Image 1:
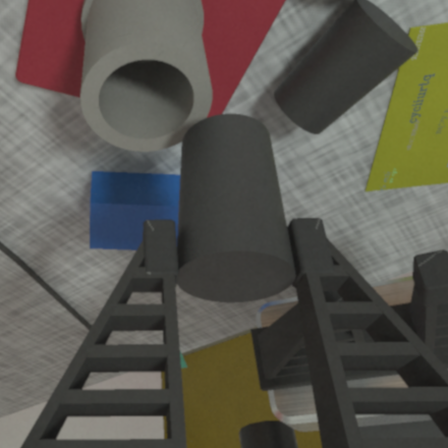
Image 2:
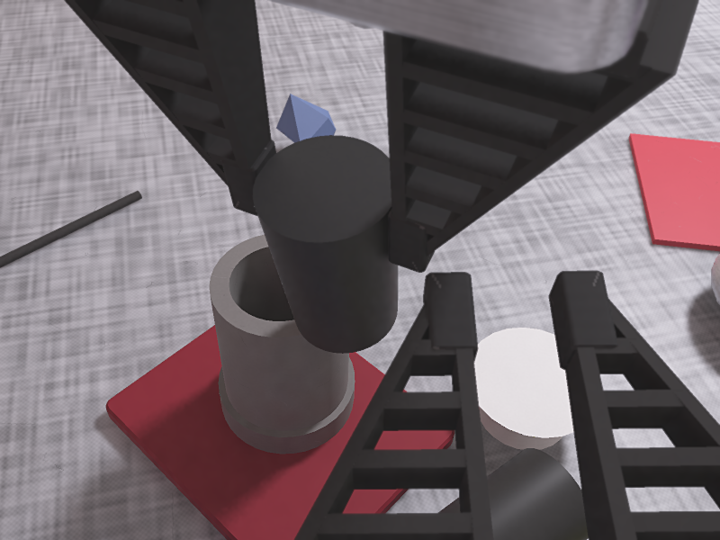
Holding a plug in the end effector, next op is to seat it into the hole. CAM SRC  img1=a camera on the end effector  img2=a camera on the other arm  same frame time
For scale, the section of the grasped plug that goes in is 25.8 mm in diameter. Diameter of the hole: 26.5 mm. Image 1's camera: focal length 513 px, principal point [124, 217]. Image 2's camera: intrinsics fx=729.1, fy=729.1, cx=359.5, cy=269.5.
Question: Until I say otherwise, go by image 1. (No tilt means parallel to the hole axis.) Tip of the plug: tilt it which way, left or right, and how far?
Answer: 5° to the left
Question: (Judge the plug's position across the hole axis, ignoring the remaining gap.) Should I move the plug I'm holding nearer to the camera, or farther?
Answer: I should move it nearer.
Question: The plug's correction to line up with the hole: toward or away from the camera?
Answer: Toward
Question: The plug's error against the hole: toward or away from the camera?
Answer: Away
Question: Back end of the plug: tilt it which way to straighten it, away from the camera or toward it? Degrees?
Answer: Toward the camera, 8°
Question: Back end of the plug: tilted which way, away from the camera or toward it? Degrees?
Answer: Away from the camera, 8°
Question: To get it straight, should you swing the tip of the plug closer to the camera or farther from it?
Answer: farther
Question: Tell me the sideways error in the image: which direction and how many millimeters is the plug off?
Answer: Right, 20 mm
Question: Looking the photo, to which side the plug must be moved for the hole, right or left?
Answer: Left
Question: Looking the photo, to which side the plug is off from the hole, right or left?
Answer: Right
